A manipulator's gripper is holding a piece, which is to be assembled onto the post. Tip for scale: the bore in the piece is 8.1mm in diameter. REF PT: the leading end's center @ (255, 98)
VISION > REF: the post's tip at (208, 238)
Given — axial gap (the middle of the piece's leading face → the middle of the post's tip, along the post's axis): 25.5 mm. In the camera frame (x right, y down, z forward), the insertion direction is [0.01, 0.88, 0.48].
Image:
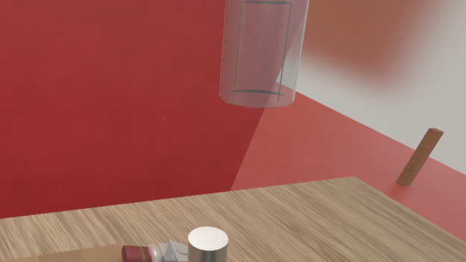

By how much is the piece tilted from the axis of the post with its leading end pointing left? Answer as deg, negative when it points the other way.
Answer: 1
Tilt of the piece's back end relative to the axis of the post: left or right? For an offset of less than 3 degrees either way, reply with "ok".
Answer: ok
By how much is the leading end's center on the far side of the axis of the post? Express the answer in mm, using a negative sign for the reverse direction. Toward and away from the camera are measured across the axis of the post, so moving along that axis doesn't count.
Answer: 8.8
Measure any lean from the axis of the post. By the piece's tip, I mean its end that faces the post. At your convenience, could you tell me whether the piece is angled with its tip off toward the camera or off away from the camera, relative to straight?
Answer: Toward
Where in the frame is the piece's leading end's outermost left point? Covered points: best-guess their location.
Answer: (219, 96)
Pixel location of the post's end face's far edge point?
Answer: (209, 226)
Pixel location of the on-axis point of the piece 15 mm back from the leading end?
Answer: (265, 8)
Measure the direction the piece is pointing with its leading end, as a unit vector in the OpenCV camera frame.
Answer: [-0.01, 0.89, 0.46]
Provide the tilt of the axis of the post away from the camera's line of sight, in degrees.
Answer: 54 degrees
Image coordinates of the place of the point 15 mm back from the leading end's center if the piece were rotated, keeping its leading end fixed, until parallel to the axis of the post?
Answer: (264, 9)
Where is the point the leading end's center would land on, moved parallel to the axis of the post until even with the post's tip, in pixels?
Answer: (244, 216)
